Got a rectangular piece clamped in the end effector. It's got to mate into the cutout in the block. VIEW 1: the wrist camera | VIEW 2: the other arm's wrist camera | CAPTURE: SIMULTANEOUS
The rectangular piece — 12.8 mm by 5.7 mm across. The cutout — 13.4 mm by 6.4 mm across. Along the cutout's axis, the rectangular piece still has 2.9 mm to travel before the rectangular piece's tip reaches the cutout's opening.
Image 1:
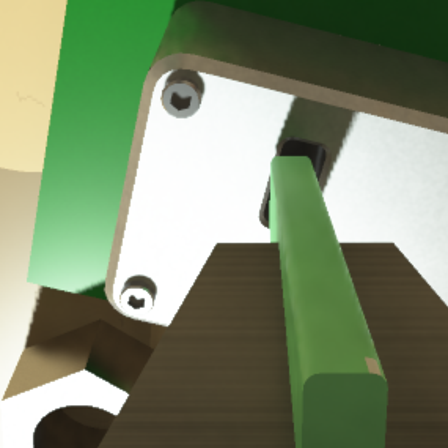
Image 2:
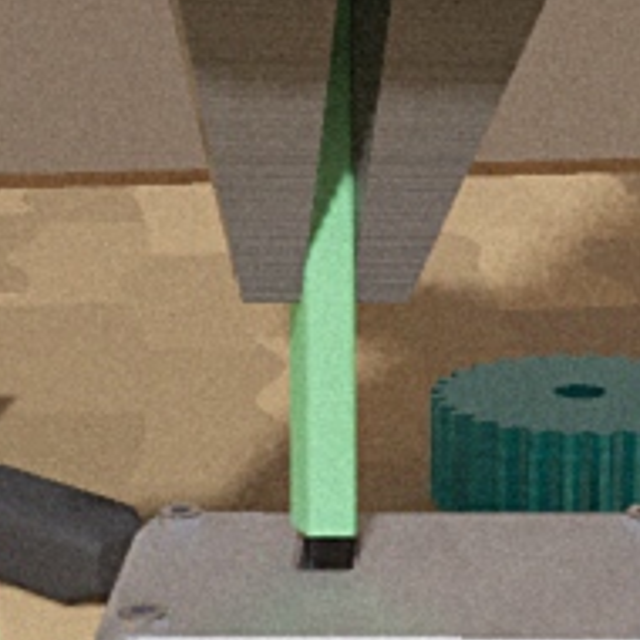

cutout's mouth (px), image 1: (294, 187)
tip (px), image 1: (290, 200)
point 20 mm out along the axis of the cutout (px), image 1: (295, 258)
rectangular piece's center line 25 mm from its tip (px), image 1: (301, 258)
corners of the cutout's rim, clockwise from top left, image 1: (285, 139), (329, 150), (303, 232), (261, 222)
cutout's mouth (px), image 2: (327, 549)
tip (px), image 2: (323, 528)
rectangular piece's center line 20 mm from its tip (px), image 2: (321, 355)
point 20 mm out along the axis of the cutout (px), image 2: (324, 383)
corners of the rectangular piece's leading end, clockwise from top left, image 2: (290, 522), (337, 521), (358, 534), (309, 536)
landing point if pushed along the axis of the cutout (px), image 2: (323, 551)
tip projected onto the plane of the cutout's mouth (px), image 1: (290, 191)

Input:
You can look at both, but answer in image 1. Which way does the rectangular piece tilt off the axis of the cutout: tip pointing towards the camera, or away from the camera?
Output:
away

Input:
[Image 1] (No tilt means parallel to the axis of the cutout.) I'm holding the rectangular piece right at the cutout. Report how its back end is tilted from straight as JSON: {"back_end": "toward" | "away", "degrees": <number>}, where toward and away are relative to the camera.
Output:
{"back_end": "toward", "degrees": 11}

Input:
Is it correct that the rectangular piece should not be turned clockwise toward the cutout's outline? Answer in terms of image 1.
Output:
No

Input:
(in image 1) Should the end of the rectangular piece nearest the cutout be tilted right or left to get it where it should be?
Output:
right

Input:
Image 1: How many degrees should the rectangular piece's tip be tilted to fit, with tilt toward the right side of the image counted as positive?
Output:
3°

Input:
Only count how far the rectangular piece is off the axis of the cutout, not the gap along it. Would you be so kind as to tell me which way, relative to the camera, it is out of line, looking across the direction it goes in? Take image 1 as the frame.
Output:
Away from the camera

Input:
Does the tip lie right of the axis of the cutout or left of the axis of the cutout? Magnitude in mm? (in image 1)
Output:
0.6 mm left

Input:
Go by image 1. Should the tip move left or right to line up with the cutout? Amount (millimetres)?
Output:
0.6 mm right

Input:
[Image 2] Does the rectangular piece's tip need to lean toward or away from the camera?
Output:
It needs to lean away from the camera.
